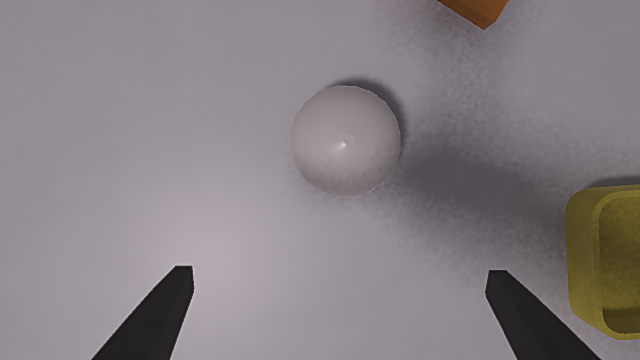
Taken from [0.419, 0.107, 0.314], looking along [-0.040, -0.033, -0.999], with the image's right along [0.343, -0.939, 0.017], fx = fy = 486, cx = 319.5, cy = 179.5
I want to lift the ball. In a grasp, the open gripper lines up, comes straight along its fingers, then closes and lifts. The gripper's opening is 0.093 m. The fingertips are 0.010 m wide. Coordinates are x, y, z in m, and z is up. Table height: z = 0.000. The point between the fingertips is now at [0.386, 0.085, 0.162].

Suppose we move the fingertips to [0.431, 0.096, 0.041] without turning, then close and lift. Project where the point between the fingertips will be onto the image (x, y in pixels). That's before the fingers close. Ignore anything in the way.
[337, 143]

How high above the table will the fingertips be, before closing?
0.041 m

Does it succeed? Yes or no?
Yes

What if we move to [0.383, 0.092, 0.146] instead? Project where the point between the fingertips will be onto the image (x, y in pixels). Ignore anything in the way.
[315, 267]

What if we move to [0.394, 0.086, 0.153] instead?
[344, 250]

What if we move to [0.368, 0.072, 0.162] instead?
[359, 345]

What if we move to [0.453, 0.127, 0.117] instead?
[294, 59]

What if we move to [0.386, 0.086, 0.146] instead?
[337, 266]
